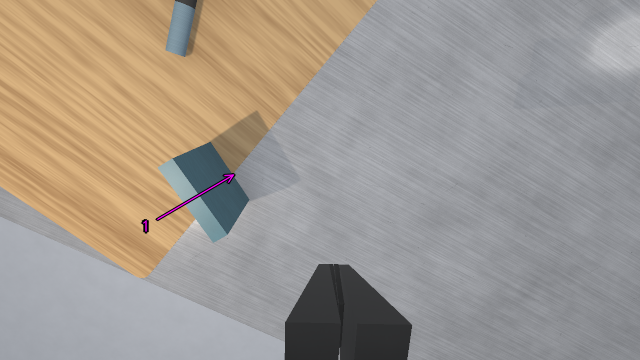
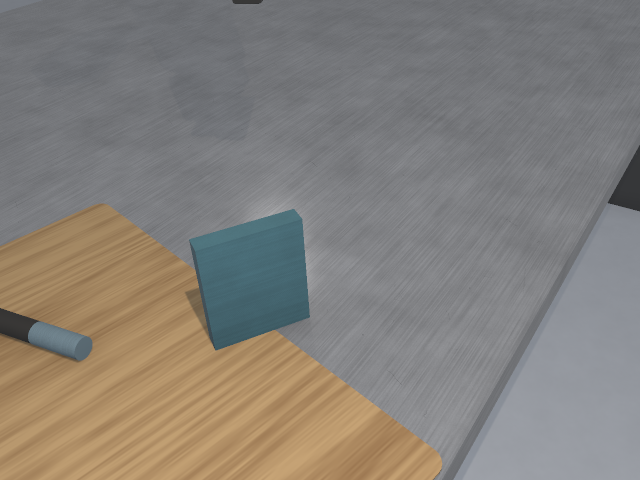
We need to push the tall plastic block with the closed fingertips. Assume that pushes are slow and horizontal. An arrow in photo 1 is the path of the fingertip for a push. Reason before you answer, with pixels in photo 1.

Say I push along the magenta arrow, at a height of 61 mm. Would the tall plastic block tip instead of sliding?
Center of mass: (211, 186)
Path: (157, 219) to (233, 175)
The push is 61 mm up, and the edge of the base is 7 mm past the center of mass.
Tipping takes table friction over about 0.1, and most tables have more.
Answer: Yes.
